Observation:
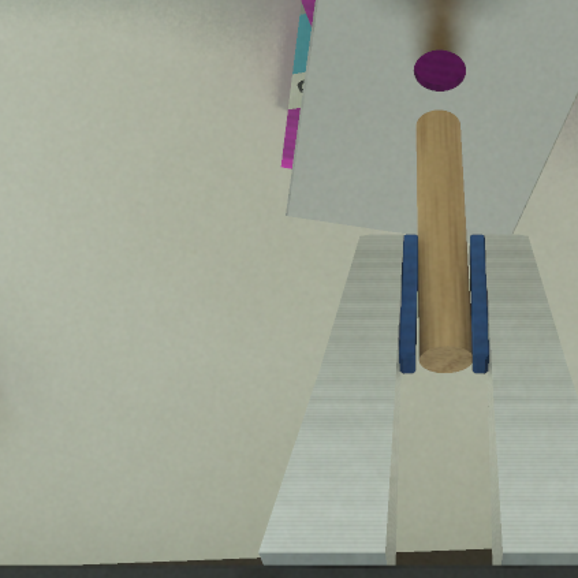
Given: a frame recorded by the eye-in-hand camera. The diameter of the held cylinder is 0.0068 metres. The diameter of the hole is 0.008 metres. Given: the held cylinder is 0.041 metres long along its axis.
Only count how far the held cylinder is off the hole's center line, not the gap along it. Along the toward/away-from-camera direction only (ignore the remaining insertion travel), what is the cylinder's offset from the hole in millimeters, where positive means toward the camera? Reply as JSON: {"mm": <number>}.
{"mm": -5.1}

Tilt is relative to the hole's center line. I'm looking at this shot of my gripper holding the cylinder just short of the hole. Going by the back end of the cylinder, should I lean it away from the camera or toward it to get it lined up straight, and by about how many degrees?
Toward the camera, 2°

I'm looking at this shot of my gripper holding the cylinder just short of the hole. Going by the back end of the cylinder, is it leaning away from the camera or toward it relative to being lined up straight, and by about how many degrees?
Away from the camera, 2°

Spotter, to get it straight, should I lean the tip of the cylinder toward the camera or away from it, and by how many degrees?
Away from the camera, 2°

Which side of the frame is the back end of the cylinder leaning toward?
Right

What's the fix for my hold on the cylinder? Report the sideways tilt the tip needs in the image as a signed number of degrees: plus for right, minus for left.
2°
